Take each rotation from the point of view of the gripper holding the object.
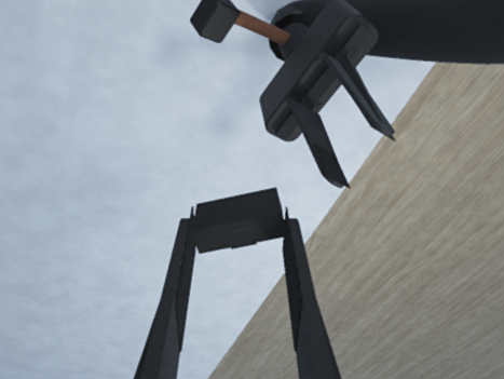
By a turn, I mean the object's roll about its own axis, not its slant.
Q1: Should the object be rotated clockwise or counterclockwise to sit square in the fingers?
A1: clockwise
